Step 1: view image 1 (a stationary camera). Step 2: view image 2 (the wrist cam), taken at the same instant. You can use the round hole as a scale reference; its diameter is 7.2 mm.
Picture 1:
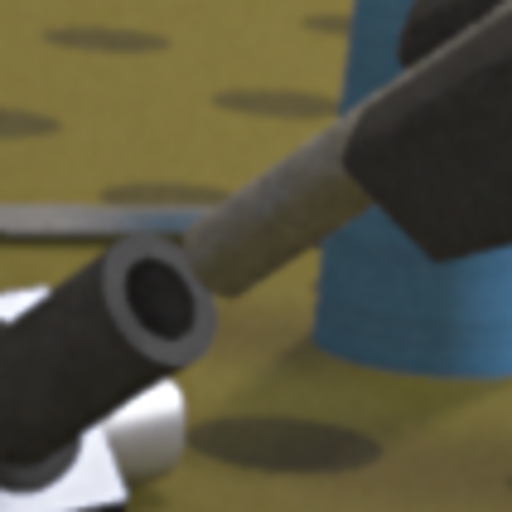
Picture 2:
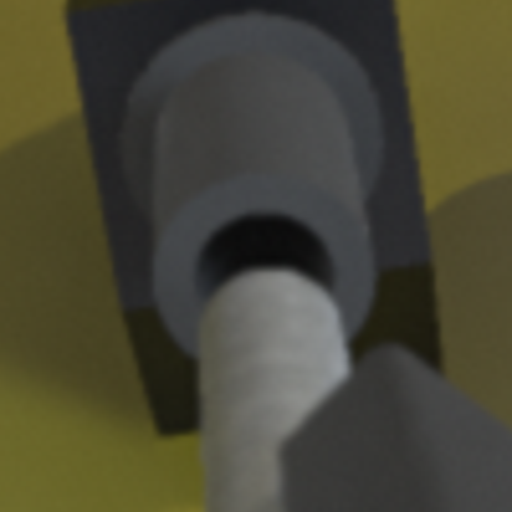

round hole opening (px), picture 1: (160, 298)
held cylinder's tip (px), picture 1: (218, 258)
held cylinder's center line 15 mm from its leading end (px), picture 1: (332, 179)
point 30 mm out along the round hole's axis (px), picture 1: (388, 140)
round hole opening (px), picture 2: (263, 277)
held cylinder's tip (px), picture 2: (269, 336)
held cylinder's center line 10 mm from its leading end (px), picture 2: (278, 420)
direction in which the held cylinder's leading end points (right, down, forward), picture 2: [0.08, -0.39, 0.92]
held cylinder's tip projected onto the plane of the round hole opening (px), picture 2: (264, 277)
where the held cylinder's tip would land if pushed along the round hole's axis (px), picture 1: (160, 298)
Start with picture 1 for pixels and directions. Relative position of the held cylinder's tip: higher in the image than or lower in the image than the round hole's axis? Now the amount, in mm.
0.0 mm
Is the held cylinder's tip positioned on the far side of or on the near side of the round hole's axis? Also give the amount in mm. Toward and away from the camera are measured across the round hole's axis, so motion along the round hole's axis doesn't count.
0.0 mm
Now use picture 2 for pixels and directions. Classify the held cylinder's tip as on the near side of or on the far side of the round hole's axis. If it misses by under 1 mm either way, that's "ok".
ok
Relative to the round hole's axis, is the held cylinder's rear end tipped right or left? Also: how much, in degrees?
0°
